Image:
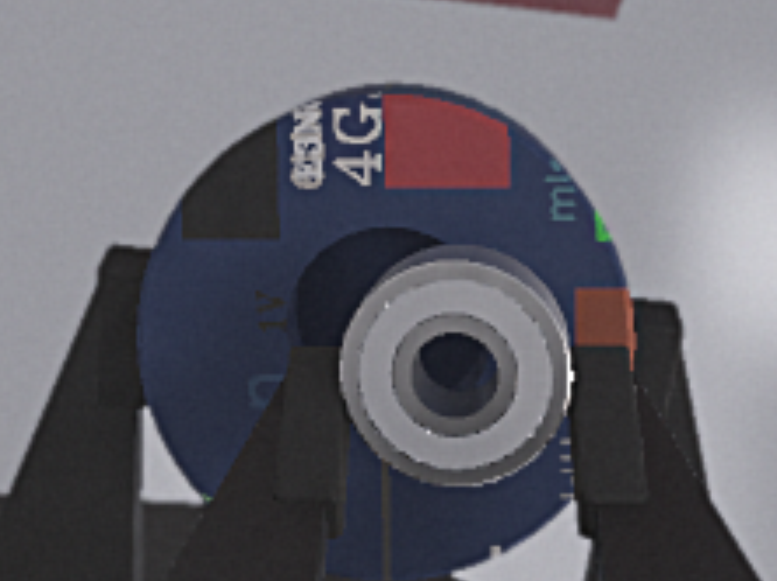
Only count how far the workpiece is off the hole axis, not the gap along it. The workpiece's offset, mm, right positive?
8.6 mm

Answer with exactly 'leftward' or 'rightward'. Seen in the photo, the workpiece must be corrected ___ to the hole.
leftward

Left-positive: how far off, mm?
-8.6 mm
